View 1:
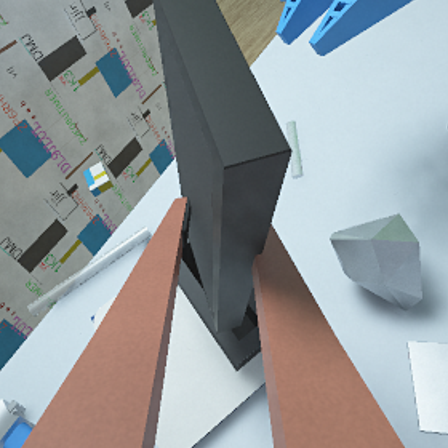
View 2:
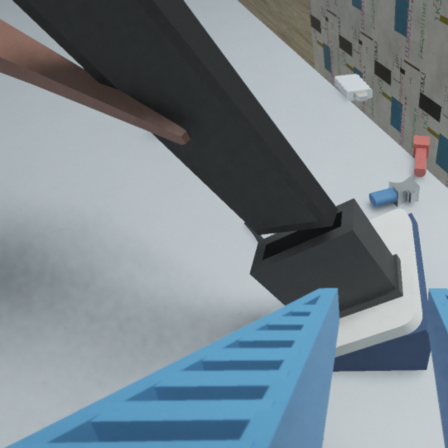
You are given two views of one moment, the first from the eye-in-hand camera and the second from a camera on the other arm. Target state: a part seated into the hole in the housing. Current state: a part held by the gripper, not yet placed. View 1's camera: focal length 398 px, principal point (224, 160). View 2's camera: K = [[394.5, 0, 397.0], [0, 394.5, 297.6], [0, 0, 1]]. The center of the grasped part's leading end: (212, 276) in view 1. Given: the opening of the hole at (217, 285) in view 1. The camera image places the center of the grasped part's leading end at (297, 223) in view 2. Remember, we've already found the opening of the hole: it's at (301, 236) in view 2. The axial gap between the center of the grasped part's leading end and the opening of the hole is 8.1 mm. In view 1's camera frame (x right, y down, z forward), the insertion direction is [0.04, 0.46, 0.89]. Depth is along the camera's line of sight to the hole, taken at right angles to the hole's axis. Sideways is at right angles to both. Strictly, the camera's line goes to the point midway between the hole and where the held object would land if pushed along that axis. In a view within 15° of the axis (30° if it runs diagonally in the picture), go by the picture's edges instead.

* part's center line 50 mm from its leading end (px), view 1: (211, 233)
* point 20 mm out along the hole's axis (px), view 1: (214, 276)
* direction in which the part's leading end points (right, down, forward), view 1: [-0.02, 0.54, 0.84]
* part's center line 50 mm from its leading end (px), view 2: (227, 145)
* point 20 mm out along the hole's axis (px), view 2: (277, 208)
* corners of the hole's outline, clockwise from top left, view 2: (265, 244), (342, 210), (341, 226), (261, 260)
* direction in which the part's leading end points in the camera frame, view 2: [0.39, 0.50, 0.77]
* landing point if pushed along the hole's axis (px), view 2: (306, 233)
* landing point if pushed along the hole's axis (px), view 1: (213, 279)
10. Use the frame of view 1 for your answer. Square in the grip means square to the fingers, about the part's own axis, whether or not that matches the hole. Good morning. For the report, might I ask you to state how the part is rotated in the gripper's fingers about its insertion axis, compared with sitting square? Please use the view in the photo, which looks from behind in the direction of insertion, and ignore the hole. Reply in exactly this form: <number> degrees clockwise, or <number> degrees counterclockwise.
18 degrees counterclockwise
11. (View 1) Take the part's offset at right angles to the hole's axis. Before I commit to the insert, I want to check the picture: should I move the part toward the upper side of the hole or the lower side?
Move it toward the lower side in the picture.
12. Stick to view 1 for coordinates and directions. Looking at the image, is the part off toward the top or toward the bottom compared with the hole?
It's off toward the top of the image.
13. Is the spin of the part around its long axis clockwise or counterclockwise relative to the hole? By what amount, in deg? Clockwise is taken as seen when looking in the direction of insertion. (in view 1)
clockwise, 18 degrees
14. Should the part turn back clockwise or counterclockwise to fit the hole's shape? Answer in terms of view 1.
counterclockwise
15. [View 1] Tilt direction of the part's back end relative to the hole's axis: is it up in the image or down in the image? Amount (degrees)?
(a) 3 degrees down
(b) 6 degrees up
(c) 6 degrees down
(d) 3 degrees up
b
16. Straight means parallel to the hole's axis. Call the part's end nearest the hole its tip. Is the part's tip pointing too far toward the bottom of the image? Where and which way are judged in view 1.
Yes
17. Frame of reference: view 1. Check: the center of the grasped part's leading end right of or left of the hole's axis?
left
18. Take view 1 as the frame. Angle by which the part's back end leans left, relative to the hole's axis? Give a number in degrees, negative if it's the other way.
-3
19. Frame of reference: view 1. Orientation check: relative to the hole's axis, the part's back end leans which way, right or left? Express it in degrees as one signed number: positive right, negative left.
3
